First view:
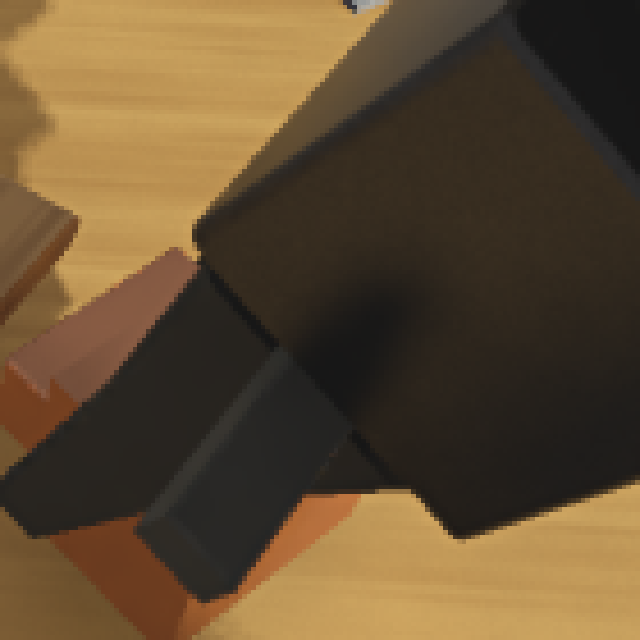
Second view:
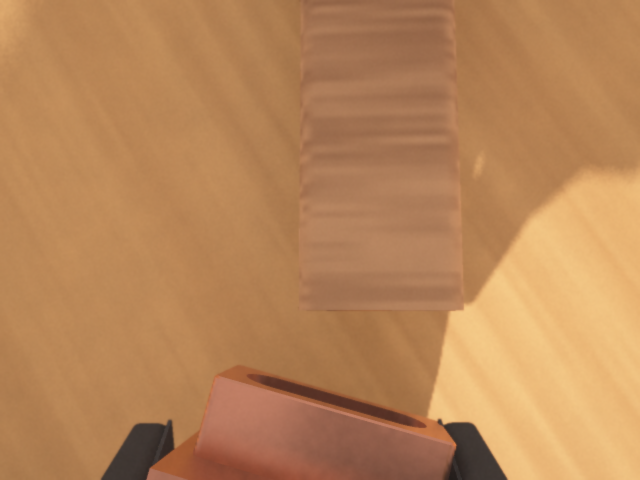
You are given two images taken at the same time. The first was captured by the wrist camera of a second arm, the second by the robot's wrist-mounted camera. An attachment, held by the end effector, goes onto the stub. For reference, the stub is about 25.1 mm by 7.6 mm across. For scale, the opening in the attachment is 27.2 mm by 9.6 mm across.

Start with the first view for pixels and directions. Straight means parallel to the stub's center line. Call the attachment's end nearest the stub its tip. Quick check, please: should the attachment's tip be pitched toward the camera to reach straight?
Yes
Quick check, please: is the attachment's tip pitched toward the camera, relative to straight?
No
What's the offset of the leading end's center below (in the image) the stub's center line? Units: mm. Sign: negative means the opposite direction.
4
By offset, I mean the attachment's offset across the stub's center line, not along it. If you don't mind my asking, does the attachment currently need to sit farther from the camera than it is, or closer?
farther
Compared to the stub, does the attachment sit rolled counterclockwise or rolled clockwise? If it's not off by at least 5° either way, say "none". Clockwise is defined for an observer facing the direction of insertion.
none
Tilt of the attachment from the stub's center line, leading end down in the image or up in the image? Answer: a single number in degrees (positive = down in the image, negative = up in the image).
-12
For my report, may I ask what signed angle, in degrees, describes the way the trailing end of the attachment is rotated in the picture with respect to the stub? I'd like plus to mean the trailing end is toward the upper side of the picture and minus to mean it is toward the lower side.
-12°
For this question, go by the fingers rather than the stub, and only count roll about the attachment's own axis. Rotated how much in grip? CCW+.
+5°
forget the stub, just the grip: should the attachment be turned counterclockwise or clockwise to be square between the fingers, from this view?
clockwise
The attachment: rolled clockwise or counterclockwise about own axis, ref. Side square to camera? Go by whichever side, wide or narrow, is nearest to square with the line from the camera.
Clockwise
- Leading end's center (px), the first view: (85, 333)
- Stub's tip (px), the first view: (34, 274)
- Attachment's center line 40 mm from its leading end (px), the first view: (284, 520)
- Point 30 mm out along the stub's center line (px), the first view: (206, 371)
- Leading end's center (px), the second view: (335, 399)
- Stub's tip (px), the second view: (380, 310)
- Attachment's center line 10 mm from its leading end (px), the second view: (317, 468)
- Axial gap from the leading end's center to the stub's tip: 13 mm
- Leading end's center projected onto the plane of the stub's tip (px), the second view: (335, 310)
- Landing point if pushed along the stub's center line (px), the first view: (11, 290)
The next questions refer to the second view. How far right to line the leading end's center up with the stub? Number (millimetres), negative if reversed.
7
